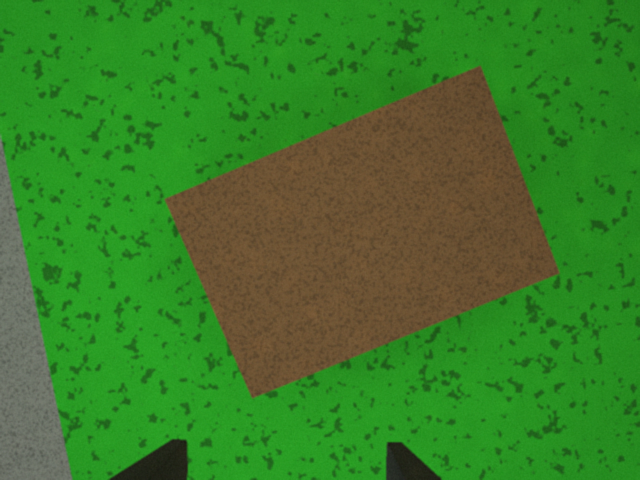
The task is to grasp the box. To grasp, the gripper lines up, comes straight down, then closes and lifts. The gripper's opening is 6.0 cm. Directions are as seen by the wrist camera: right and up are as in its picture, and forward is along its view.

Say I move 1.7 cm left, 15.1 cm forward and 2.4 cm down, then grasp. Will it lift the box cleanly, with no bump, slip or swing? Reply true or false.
false
